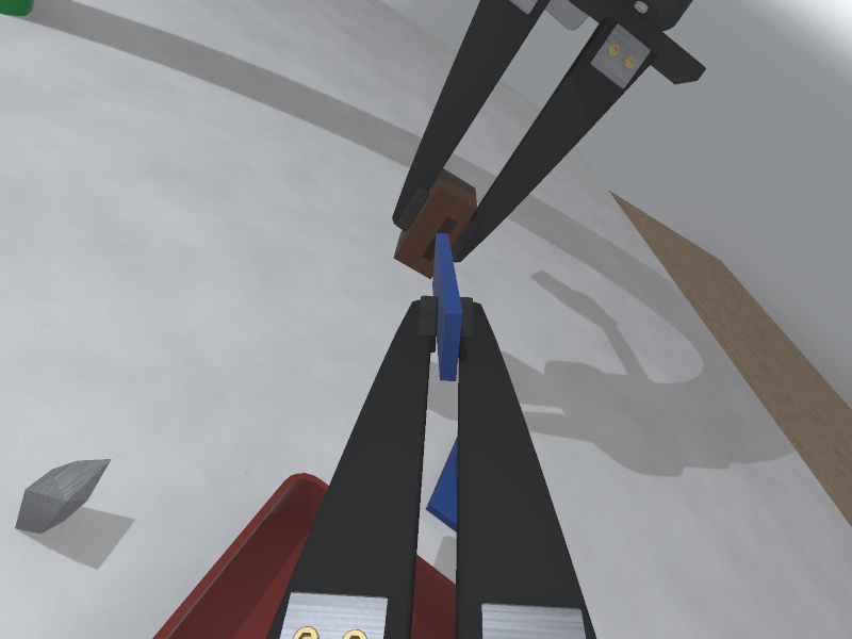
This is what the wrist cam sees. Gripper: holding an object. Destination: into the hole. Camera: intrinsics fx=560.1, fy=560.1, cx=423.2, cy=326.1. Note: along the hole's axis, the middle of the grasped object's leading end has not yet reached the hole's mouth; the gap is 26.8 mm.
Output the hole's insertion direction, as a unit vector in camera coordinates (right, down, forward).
[0.05, -0.47, 0.88]
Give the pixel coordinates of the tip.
(440, 259)
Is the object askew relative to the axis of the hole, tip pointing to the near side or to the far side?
Far side
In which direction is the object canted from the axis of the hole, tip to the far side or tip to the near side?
Far side
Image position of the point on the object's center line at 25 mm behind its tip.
(443, 283)
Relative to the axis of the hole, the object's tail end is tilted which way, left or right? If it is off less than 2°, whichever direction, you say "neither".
Right
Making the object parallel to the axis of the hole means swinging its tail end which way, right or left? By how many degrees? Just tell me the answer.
4° left
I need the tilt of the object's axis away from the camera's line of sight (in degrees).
19
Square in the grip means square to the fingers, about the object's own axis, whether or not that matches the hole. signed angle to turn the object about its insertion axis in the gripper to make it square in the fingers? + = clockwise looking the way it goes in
-2°
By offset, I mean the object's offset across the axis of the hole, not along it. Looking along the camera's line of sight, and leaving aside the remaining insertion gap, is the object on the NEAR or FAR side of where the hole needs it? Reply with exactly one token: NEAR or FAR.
NEAR
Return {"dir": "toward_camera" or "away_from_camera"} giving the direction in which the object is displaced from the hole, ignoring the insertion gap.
{"dir": "toward_camera"}
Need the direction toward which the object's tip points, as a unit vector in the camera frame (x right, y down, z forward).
[-0.01, -0.43, 0.90]
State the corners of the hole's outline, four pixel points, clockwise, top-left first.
(447, 216), (457, 222), (431, 262), (421, 256)
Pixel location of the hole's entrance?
(439, 239)
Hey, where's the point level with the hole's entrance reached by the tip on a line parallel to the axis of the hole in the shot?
(441, 236)
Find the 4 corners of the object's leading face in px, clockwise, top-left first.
(436, 232), (447, 233), (443, 285), (432, 284)
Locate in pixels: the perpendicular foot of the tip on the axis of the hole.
(437, 263)
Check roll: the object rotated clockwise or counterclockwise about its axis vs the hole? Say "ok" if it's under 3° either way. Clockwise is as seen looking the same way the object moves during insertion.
Counterclockwise
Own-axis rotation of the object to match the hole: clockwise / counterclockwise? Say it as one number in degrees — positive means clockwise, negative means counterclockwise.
27
